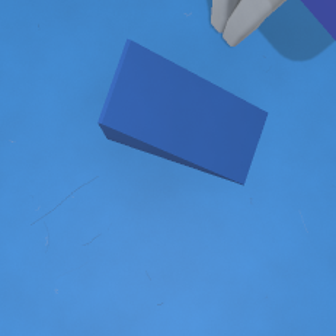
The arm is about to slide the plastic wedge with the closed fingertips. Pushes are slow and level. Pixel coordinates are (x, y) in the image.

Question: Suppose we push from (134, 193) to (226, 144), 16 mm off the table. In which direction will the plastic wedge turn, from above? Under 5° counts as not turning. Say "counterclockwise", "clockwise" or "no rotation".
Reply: counterclockwise
